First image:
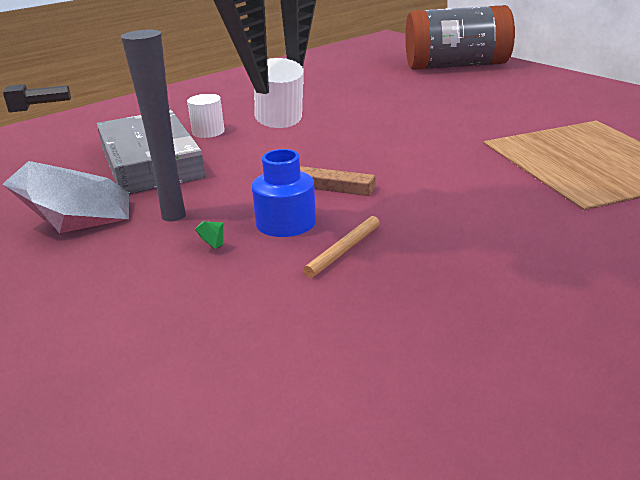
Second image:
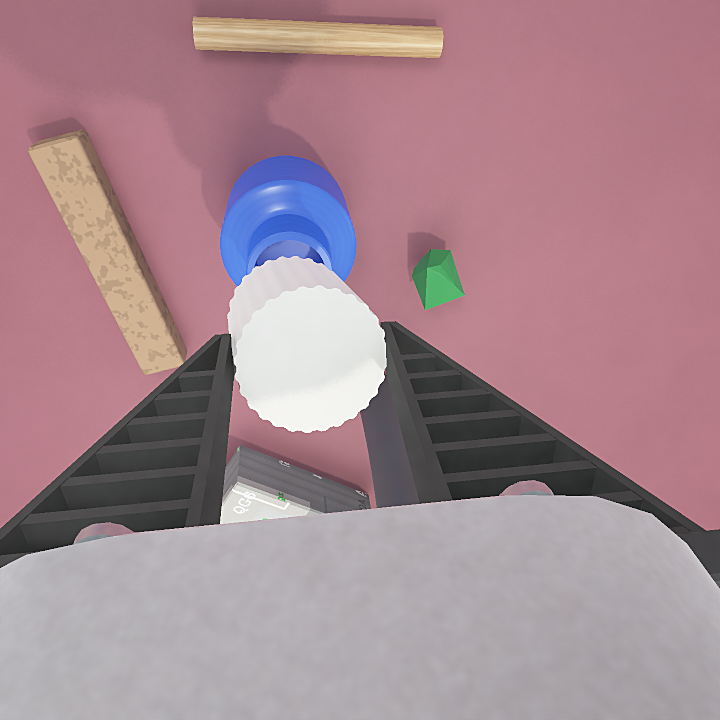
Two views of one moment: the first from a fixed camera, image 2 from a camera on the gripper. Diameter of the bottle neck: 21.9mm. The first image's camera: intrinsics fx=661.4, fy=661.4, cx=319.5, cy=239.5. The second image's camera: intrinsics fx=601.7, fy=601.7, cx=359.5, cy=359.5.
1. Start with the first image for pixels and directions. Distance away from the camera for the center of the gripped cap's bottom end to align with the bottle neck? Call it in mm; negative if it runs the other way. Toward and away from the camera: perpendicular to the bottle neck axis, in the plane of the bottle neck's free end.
0.5

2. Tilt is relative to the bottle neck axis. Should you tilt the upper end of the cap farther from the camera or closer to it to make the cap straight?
farther

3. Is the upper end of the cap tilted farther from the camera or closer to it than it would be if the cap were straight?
closer

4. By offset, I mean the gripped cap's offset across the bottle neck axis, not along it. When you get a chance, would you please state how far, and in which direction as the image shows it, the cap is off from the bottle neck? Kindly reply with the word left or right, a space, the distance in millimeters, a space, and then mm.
right 0.7 mm

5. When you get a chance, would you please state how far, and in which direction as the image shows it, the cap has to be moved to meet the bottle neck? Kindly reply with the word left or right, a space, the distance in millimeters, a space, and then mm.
left 0.7 mm

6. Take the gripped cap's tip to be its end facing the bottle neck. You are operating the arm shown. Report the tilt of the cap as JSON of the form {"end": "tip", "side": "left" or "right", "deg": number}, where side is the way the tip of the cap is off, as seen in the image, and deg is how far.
{"end": "tip", "side": "left", "deg": 4}

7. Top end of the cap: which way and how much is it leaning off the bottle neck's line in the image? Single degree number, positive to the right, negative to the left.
4°
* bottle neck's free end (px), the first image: (280,156)
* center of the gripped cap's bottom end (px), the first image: (278,114)
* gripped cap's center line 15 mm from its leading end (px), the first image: (278,91)
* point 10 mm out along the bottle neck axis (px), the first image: (279,139)
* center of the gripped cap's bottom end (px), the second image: (291,318)
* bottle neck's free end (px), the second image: (290,274)
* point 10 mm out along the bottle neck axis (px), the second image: (290,291)
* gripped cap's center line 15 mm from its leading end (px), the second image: (302,339)
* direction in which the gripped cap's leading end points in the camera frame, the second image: [-0.24, -0.33, 0.91]
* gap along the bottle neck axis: 25.2 mm
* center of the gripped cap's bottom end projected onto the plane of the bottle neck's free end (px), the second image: (289,271)
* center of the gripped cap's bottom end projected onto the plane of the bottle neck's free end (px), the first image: (281,156)
